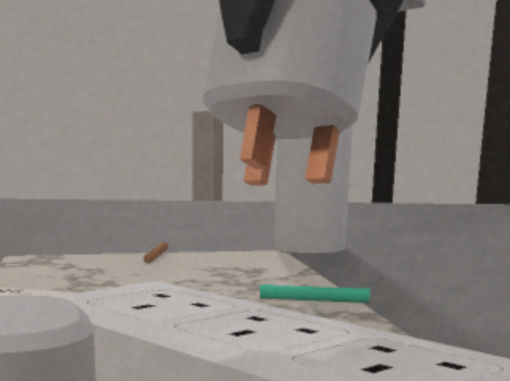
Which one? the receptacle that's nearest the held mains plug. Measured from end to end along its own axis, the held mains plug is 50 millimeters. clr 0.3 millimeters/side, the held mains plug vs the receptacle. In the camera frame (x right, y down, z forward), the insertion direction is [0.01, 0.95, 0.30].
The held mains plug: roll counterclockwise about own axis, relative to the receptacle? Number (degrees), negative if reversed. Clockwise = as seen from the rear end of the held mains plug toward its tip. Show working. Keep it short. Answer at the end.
Across its tip, its midline runs from [228, 174] to [310, 171]
Matched to the receptacle, that would run from [233, 177] to [305, 168]
So it's rolled about 9° counterclockwise
Final answer: 9
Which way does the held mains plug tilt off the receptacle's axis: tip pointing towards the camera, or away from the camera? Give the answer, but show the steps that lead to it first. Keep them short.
If it were straight, the held mains plug would be seen about 87° from end-on
It's seen about 105° from end-on
Its rear end leans 105 - 87 = 18° away from the camera, so its tip points towards the camera
Final answer: towards
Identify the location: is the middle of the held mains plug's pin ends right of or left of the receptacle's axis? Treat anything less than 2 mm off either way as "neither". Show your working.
Tip at [267, 173], receptacle at [259, 329]
Gap along the axis ≈ 48.0 mm
Pushed straight in, it lands at [263, 335]
Its miss has a component of 3.8 px right
Scale that way ≈ 3.25 px/mm
Offset = 3.8 / 3.25 = 1.2 mm
Final answer: neither
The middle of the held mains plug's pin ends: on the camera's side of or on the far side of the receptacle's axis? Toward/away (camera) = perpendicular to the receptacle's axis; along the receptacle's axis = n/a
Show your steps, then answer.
Tip at [267, 173], receptacle at [259, 329]
Gap along the axis ≈ 48.0 mm
Pushed straight in, it lands at [263, 335]
Its miss has a component of 5.8 px towards the camera
Scale that way ≈ 0.78 px/mm
Offset = 5.8 / 0.78 = 7.4 mm
Final answer: camera's side
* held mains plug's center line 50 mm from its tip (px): [298, 2]
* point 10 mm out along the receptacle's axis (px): [260, 297]
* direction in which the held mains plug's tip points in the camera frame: [-0.17, 0.98, 0.00]
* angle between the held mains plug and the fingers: 0°
